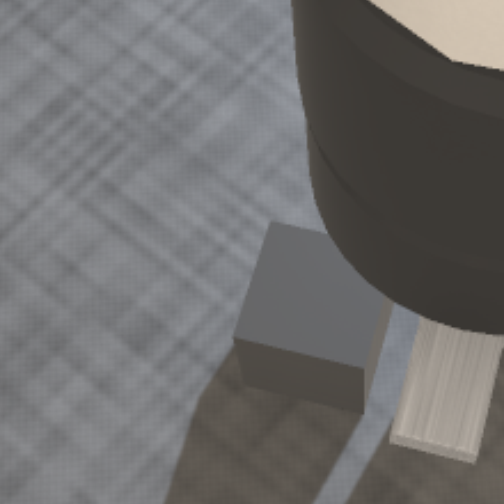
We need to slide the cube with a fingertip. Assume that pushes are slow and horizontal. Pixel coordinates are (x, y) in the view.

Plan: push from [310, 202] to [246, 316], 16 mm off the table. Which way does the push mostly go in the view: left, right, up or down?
down

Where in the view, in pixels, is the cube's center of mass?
[318, 320]

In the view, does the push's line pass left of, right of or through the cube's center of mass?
Left of it

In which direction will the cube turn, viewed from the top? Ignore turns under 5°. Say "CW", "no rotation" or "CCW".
CCW
